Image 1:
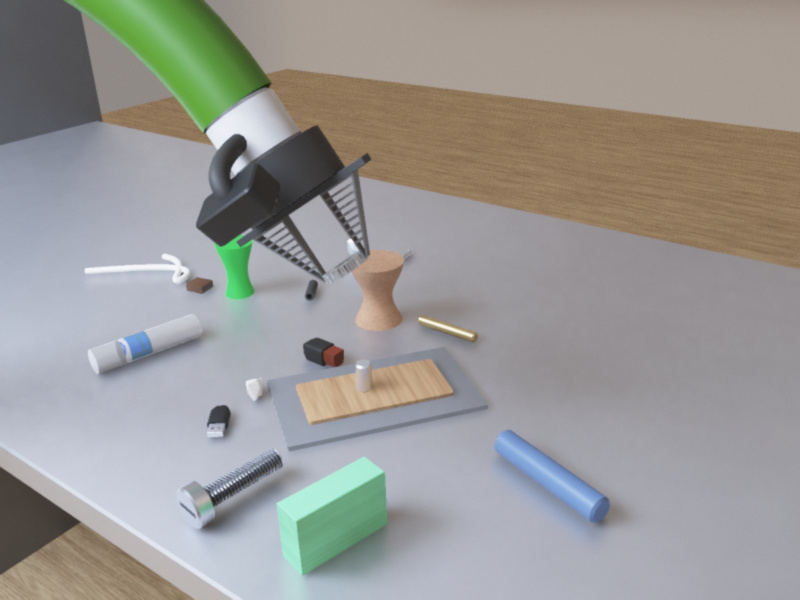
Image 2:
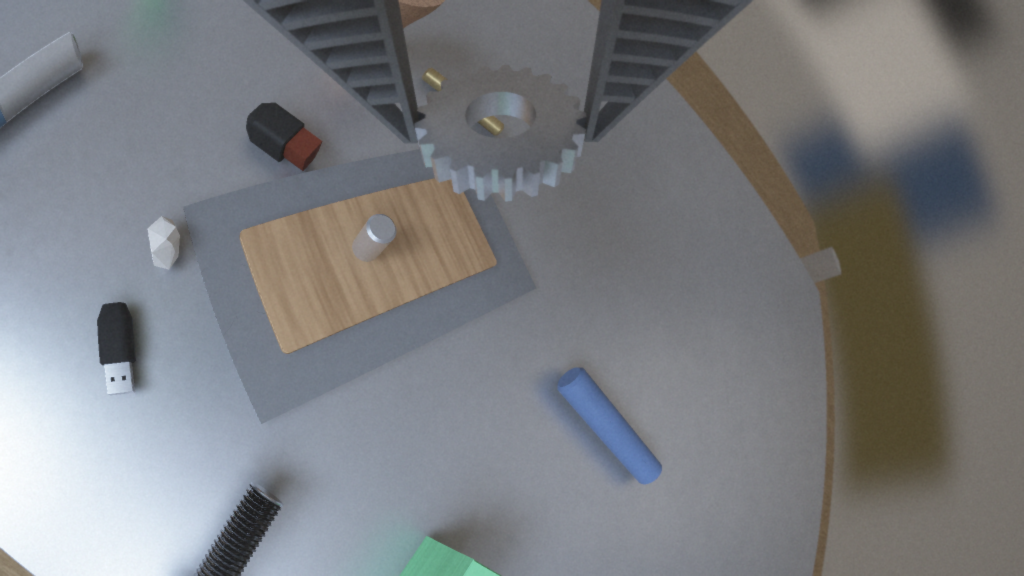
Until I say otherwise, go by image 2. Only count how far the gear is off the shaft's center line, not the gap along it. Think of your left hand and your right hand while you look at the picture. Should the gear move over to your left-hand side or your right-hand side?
It should move over to the right-hand side.
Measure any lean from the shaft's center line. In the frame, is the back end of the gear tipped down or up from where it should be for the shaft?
up
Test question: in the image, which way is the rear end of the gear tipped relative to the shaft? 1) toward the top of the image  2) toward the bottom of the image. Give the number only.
1
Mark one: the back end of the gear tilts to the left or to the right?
left
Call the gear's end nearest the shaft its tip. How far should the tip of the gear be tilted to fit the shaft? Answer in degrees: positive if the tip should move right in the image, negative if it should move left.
-34°
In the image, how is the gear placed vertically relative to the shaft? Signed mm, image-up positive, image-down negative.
-18.3 mm
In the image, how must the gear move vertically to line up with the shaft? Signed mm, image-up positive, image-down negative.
+18.3 mm
